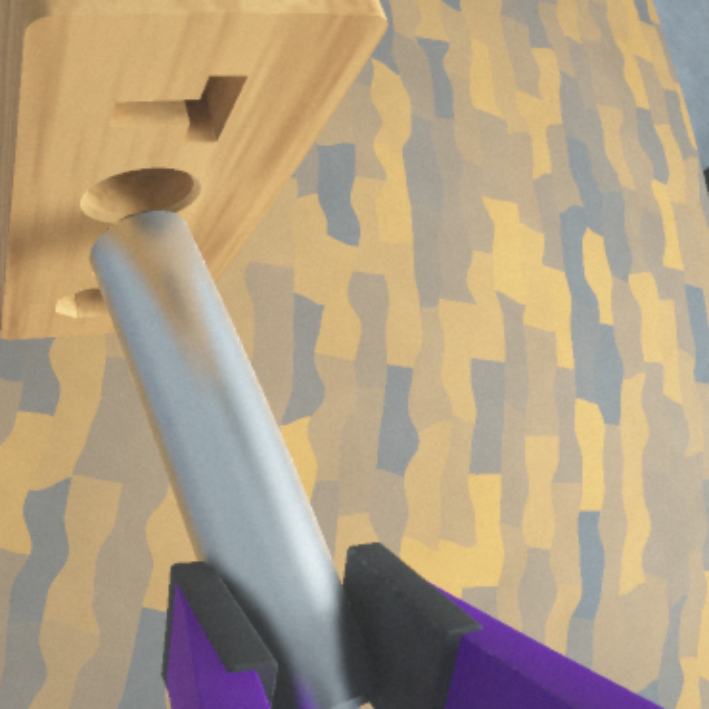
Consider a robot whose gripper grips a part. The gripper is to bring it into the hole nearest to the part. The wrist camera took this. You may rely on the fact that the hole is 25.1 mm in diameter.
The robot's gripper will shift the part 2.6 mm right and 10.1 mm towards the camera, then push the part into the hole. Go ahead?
No. Swing the part's back end 12.2° left and 11.1° away from the camera, pivoting on its leading end. Then make that move, and slide it straight in.
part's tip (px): (136, 238)
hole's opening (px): (141, 197)
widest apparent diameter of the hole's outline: 108 px
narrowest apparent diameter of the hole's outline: 47 px
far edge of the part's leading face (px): (141, 261)
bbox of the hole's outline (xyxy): [87, 171, 194, 221]
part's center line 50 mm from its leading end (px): (212, 424)
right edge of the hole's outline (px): (194, 188)
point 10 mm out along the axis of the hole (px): (147, 237)
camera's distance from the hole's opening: 18.9 cm
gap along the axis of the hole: 5.7 mm
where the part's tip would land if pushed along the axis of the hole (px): (133, 217)
